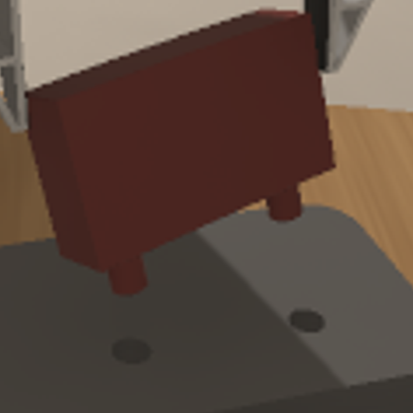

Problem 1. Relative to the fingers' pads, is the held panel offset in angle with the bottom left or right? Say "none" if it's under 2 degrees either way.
right

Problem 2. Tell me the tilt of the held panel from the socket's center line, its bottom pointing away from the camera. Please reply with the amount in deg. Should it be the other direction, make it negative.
-11

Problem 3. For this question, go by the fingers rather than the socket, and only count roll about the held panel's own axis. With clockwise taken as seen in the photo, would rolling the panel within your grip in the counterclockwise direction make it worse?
Yes

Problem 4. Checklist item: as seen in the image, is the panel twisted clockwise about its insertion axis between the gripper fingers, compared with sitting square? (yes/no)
No

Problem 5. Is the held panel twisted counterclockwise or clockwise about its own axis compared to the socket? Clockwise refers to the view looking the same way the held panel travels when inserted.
counterclockwise

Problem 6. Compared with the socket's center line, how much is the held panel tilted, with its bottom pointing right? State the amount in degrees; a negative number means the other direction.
18

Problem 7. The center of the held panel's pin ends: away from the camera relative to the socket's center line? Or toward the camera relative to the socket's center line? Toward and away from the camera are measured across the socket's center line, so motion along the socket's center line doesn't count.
away

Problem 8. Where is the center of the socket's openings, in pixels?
(222, 335)

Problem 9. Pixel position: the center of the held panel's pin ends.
(211, 250)

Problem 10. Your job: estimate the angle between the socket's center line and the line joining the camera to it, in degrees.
51 degrees

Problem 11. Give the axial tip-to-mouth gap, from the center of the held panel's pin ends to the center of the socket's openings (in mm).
20 mm

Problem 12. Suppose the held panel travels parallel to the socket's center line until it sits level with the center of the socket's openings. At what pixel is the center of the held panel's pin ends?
(201, 319)
